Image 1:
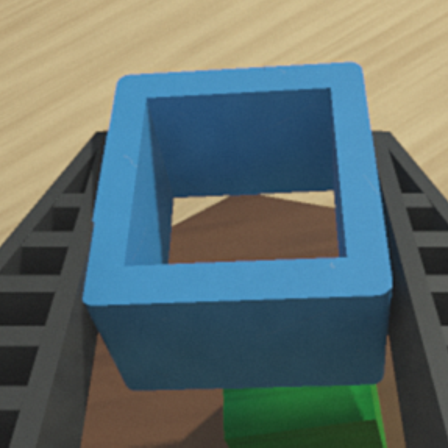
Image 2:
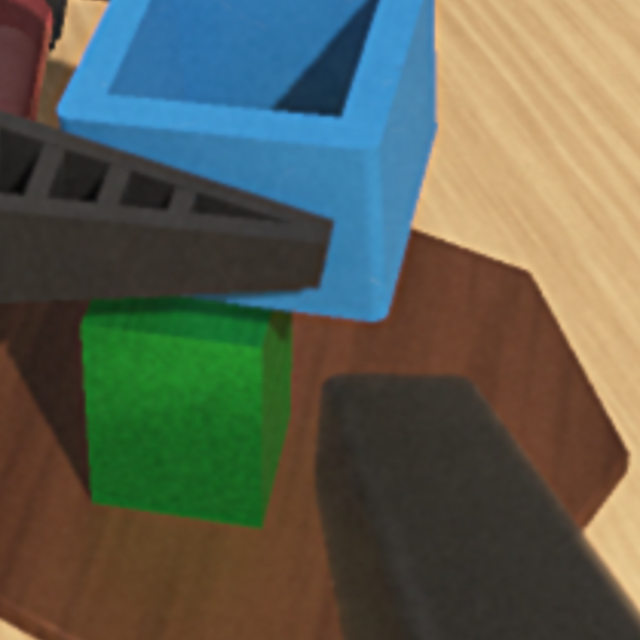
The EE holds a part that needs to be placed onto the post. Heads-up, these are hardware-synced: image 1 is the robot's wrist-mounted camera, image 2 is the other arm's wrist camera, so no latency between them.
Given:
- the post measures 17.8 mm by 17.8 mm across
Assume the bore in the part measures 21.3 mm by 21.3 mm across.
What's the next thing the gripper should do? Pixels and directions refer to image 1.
Tilt the part's tail end 6° left and 4° away from the camera, pivoting on its bottom. Roll it 3° counterclockwise, as seen from its tail end. Shift the part 8 mm towards the camera. Then slide it straight on.

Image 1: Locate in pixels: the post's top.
(292, 353)

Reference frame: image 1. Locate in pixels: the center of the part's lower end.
(253, 268)

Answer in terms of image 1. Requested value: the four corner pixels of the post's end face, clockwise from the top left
(220, 298), (352, 277), (376, 418), (223, 439)

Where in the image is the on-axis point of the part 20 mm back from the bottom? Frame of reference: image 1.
(236, 173)

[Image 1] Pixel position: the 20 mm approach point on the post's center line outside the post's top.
(259, 268)

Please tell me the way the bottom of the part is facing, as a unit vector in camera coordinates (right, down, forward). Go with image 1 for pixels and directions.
[0.09, 0.71, 0.69]

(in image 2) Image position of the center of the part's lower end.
(265, 201)

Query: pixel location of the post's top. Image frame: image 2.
(189, 280)

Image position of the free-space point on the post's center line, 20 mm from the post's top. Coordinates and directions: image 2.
(185, 112)

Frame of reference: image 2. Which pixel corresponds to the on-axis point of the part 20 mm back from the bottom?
(250, 39)

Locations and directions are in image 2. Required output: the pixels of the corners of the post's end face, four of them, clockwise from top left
(123, 218), (292, 238), (261, 347), (81, 324)

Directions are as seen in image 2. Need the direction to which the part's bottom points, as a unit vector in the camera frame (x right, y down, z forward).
[0.14, 0.79, 0.60]

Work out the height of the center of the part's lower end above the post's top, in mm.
9 mm

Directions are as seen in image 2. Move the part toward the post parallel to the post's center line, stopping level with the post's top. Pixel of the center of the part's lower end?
(265, 272)

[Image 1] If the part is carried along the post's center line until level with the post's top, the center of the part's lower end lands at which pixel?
(266, 303)

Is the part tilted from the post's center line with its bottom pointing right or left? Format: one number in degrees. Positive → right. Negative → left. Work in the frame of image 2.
4

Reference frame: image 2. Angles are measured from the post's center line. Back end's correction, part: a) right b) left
a
